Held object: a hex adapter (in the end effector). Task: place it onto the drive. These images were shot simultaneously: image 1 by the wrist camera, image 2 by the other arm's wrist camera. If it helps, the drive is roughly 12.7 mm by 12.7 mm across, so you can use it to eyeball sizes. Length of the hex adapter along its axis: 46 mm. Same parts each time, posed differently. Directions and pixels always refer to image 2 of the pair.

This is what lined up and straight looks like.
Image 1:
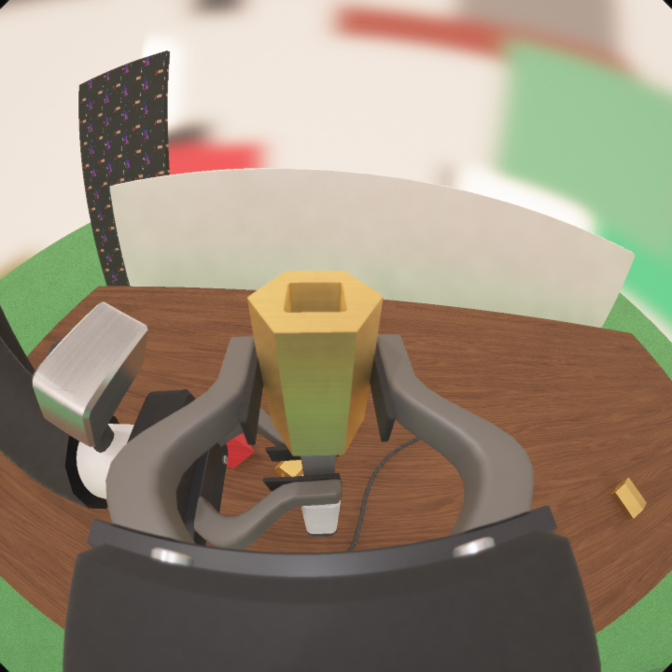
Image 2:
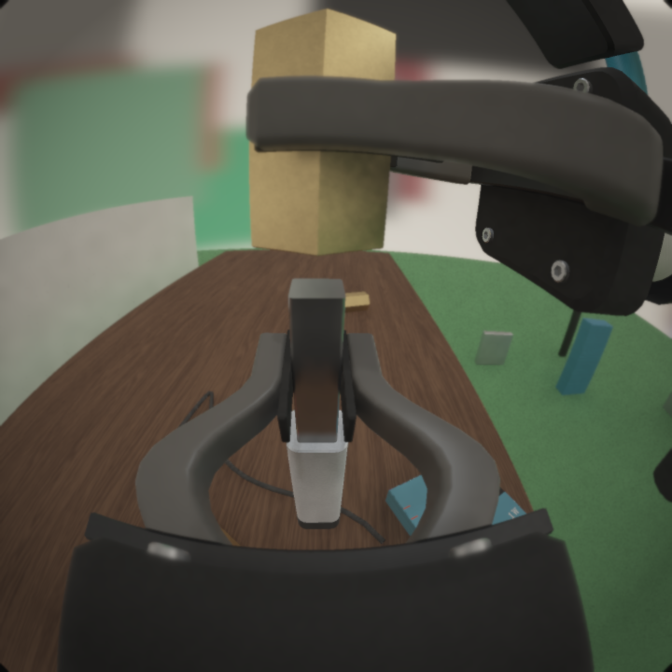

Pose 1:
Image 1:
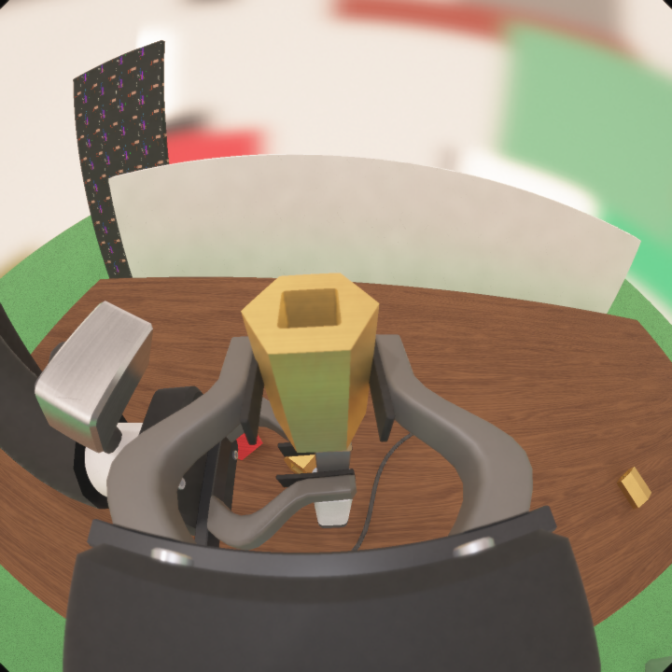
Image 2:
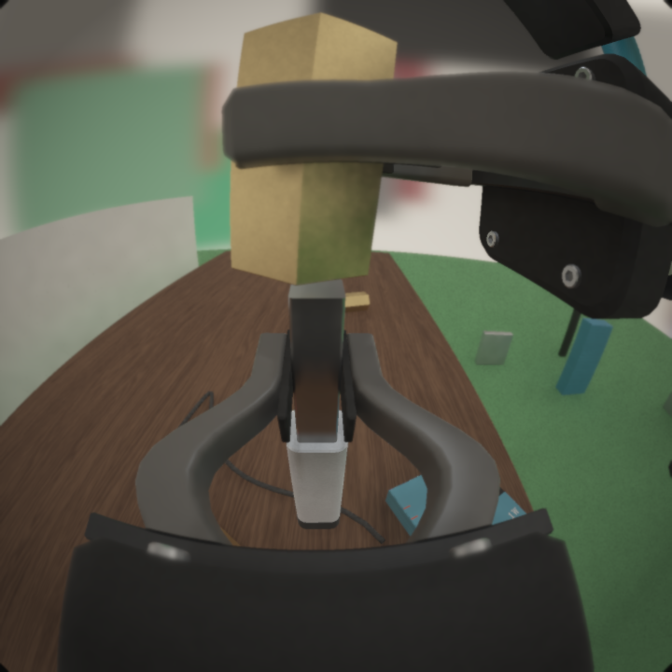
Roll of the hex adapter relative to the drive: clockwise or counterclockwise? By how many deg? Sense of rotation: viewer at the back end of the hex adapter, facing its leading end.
0°

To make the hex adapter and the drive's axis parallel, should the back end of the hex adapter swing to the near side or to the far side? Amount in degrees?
2° to the far side

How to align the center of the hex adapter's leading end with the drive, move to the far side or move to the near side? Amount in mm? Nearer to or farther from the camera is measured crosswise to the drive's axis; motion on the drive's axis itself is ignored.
3.7 mm to the far side
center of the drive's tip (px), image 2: (317,287)
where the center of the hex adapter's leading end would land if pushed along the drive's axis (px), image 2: (301,293)
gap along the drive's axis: 7.9 mm

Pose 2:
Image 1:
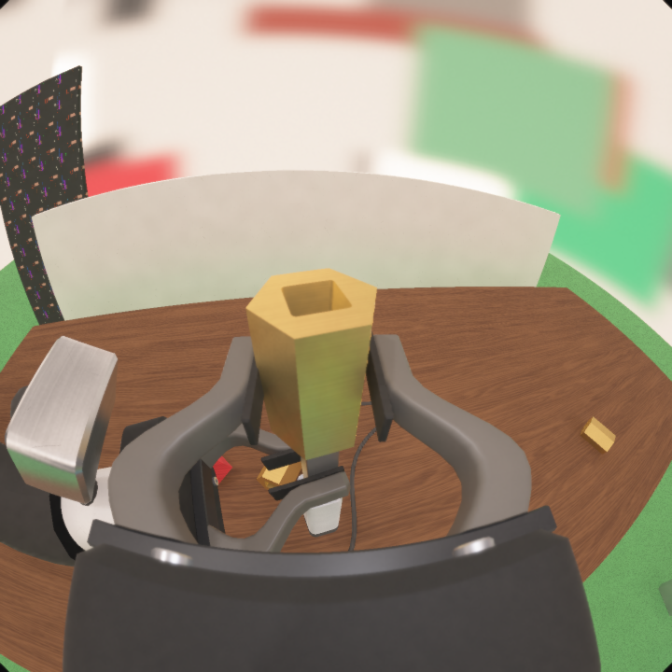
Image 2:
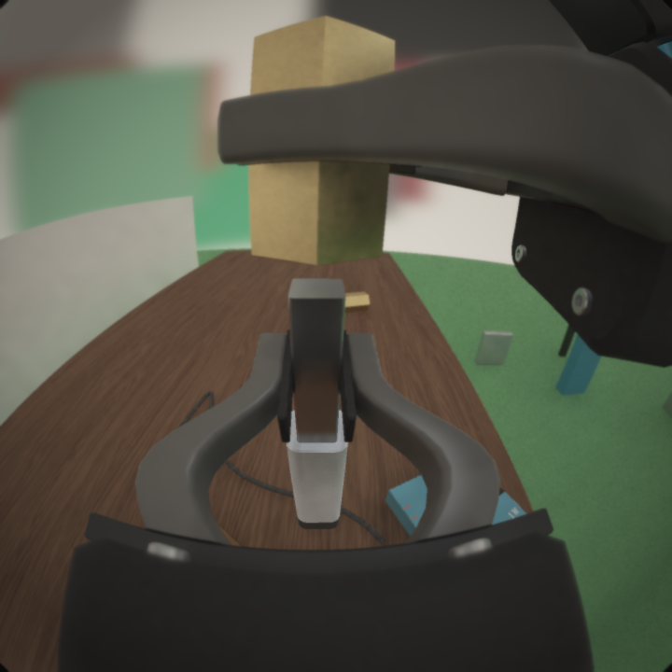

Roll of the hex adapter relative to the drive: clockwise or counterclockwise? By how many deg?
0°

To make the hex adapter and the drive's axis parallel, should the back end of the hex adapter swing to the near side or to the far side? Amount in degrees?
0°

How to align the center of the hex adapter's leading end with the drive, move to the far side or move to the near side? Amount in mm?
0.1 mm to the far side
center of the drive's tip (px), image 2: (317,287)
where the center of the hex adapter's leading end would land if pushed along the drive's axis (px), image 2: (316,287)
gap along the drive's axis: 9.9 mm
